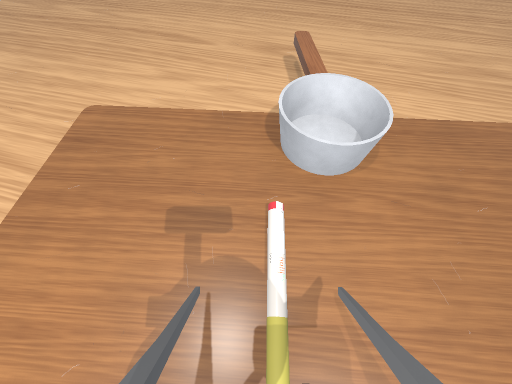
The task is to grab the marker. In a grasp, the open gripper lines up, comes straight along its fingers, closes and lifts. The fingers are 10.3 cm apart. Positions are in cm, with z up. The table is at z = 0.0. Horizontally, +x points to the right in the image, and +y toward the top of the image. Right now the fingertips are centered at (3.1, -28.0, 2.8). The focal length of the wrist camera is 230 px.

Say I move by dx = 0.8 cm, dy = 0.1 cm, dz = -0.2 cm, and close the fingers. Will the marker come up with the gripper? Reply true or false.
false
